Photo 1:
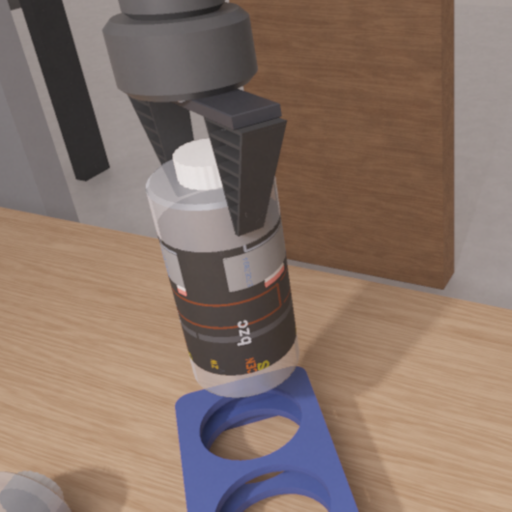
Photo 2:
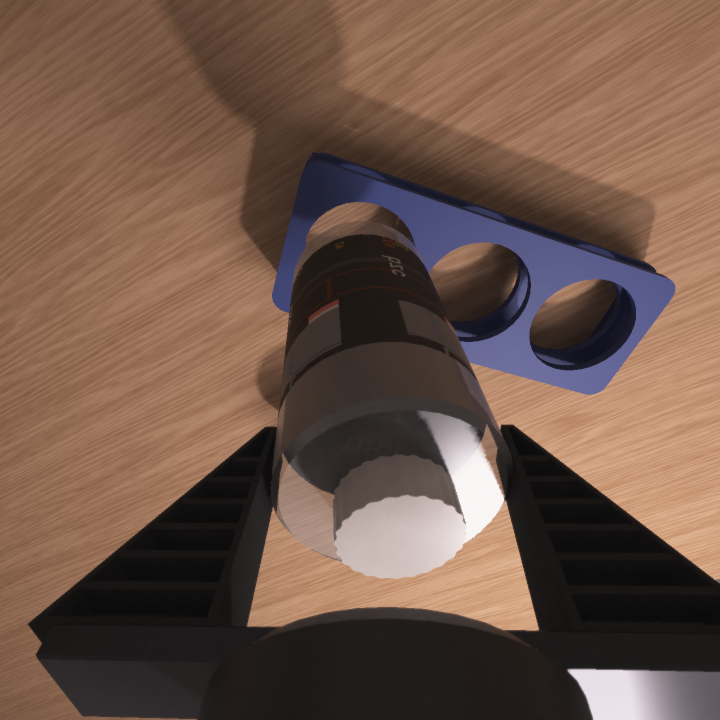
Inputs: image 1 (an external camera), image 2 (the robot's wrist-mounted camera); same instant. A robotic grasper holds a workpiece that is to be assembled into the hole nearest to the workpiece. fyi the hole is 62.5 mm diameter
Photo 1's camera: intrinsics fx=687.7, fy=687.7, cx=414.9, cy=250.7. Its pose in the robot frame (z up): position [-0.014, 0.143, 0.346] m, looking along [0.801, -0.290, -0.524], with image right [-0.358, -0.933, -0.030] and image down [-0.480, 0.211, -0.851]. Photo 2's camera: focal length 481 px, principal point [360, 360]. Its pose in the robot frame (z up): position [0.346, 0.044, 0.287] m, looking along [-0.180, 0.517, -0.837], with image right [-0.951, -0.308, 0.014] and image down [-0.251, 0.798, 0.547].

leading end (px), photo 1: [247, 361]
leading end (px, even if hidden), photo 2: [359, 284]
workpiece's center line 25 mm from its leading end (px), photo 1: [241, 329]
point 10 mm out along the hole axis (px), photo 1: [248, 409]
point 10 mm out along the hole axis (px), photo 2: [359, 267]

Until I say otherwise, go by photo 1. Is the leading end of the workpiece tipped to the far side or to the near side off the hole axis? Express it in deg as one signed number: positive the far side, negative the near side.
3

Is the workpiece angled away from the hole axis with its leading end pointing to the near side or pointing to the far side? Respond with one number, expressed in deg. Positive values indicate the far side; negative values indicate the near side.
3
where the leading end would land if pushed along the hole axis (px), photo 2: [358, 250]
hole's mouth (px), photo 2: [359, 259]
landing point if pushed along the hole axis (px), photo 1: [258, 416]
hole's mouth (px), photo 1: [251, 421]
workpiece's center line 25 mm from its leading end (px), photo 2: [363, 310]

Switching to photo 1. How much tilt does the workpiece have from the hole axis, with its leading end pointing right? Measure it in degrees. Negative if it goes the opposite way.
0

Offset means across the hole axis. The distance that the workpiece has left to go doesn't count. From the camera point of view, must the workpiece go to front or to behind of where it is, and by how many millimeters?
To front, 2.1 mm

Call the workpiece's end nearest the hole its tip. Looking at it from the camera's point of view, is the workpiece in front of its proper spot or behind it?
behind
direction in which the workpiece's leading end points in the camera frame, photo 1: [0.01, 0.82, 0.57]
